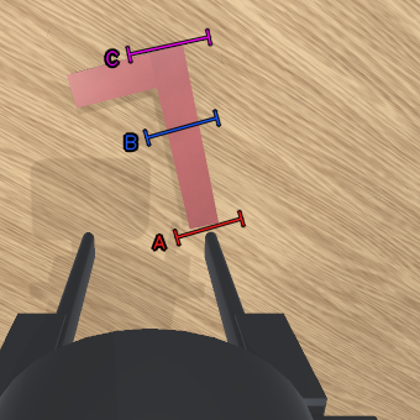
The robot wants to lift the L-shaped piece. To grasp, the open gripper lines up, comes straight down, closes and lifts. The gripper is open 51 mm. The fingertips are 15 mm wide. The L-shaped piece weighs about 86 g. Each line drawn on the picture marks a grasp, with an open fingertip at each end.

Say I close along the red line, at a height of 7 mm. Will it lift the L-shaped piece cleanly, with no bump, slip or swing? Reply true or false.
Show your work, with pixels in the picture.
Open fingertips: (176, 237) and (241, 218)
Way in: clear.
Between the pads: nothing. They close 5 mm to the side of it.
Answer: false
